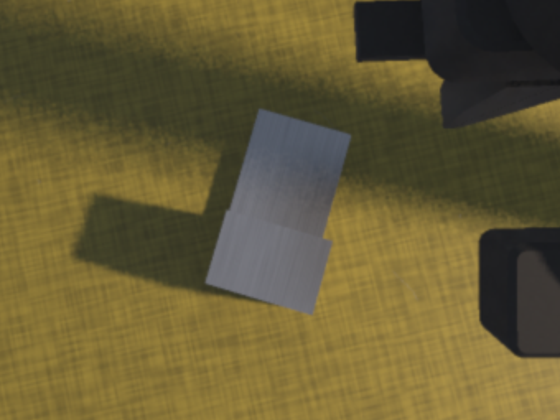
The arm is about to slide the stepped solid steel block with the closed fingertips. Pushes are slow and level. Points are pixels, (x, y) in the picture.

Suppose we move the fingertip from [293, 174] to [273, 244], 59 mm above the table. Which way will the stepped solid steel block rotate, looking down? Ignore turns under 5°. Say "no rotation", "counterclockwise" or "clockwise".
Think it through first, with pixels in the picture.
In the picture, it goes mostly down.
The center of mass is at [272, 240].
The push's line passes through the center of mass.
Pushing down, through the center of mass, slides it with almost no turn.
Answer: no rotation
